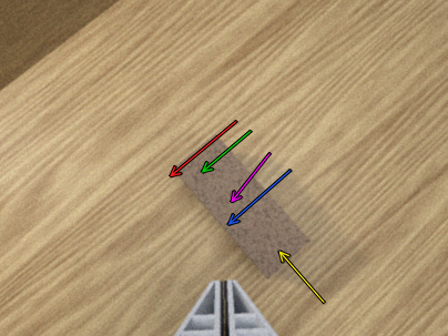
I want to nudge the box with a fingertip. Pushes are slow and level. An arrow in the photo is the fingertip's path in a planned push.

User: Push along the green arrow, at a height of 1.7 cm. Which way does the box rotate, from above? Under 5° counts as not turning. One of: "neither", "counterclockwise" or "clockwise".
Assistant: counterclockwise
